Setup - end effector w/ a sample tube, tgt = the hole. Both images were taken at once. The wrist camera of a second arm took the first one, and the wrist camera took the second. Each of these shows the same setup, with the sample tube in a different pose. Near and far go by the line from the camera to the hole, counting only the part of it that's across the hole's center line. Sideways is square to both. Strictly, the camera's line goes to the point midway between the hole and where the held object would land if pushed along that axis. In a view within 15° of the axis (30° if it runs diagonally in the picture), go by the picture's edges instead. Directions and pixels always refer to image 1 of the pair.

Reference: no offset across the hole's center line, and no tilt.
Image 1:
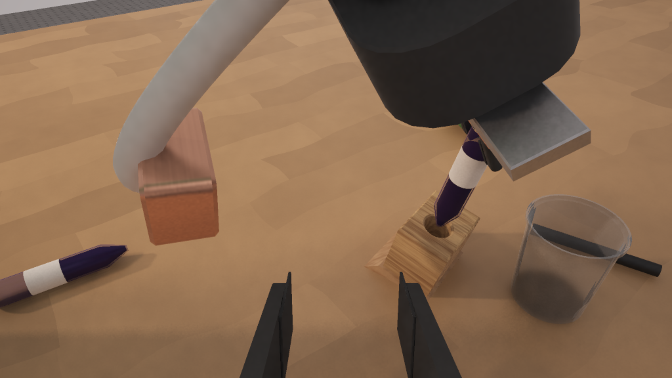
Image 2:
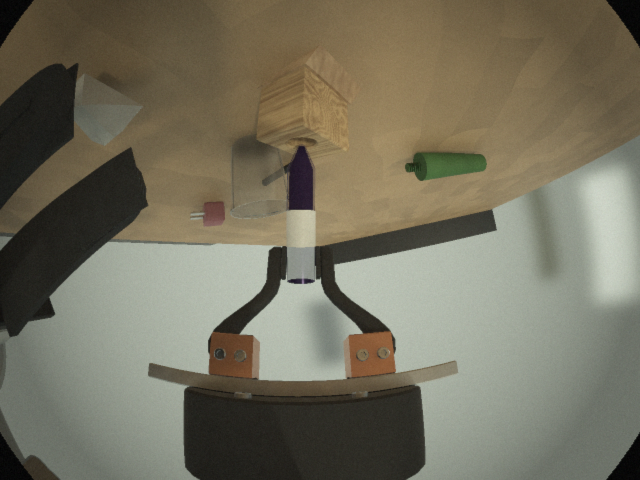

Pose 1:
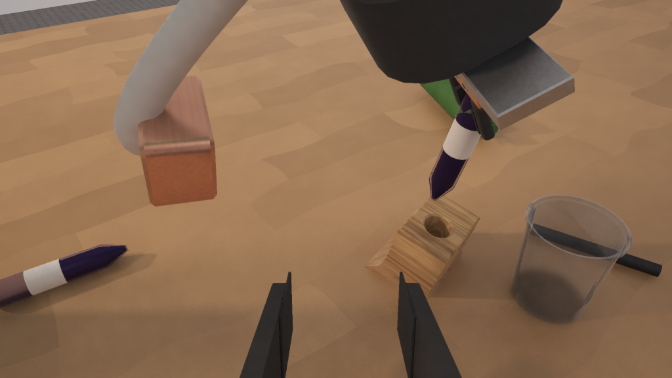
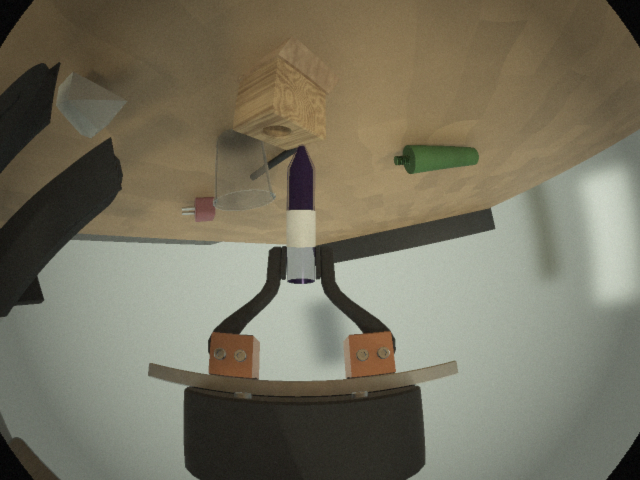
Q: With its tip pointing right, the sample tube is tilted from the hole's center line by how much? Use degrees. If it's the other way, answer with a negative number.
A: 0
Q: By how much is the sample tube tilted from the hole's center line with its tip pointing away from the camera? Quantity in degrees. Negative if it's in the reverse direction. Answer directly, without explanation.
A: 0
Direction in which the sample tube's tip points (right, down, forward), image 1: [-0.17, 0.70, 0.69]
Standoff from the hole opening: 7.0 mm
